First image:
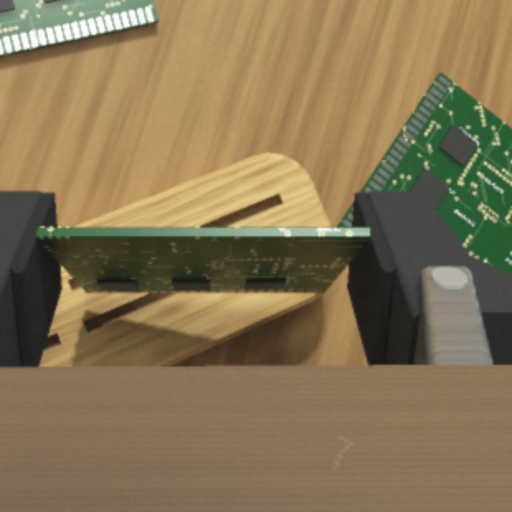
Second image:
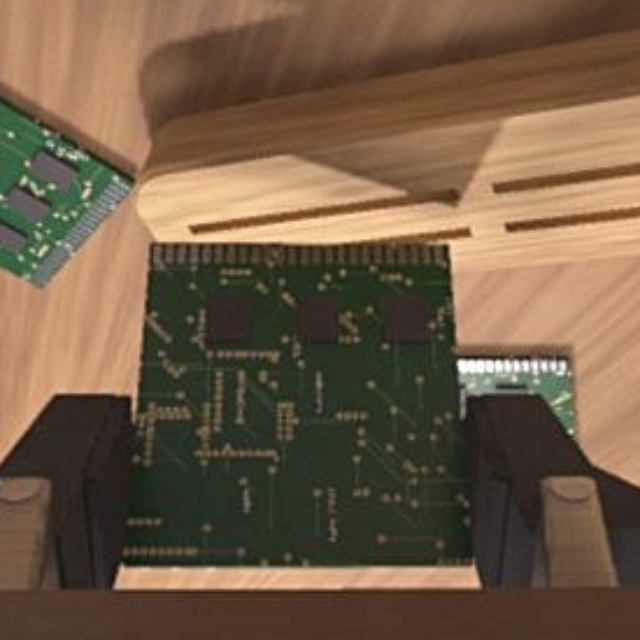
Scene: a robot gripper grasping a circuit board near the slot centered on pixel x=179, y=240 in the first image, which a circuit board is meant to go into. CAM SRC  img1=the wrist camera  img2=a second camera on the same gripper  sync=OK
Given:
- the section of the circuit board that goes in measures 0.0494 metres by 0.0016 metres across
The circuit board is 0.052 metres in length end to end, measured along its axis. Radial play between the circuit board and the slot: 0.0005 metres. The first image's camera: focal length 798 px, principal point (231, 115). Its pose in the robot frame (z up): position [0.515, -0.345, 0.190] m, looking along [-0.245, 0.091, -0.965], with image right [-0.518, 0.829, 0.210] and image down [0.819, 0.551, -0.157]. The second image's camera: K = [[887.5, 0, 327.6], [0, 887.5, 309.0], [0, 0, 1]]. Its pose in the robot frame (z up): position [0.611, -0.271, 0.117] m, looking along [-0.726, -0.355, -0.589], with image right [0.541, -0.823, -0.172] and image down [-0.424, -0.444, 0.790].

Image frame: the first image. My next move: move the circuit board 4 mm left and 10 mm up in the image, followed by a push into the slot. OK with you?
No. Tilt the circuit board's rear end 10.4° right and 12.2° down in the image, pivoting on its leading end. Turn it 23.2° counterclockwise, as seen from its rear end. Then make that move, and slide it straight in.

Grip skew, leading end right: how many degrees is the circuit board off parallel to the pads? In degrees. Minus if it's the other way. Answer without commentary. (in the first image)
0.0

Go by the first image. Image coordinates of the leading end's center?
(206, 289)

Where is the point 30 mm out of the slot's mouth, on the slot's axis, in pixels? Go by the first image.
(203, 239)

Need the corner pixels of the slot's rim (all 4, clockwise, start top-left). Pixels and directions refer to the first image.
(67, 280), (279, 193), (283, 203), (71, 291)

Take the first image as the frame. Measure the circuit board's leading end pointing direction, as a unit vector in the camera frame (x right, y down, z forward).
[-0.02, 0.36, 0.93]

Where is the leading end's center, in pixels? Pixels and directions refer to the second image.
(300, 244)

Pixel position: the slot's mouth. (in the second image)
(333, 248)

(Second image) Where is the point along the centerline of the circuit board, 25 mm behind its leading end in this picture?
(299, 387)

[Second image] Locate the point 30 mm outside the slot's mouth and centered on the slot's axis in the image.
(302, 388)

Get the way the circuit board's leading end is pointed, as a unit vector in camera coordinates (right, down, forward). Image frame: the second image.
[-0.01, -0.91, 0.41]

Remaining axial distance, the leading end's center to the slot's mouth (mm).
9 mm

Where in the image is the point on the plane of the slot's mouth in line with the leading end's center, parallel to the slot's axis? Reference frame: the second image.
(310, 206)

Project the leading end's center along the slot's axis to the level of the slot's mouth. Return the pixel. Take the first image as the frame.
(199, 287)
